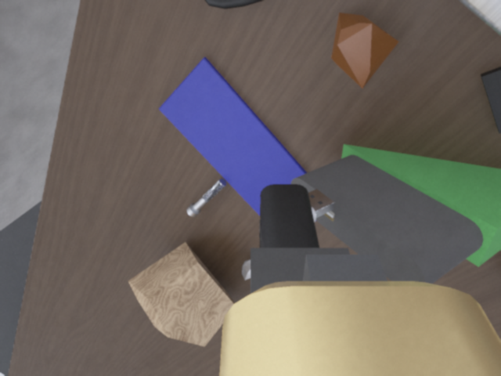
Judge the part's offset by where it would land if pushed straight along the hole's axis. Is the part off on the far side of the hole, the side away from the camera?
No
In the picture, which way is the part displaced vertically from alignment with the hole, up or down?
Up
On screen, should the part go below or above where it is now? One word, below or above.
below
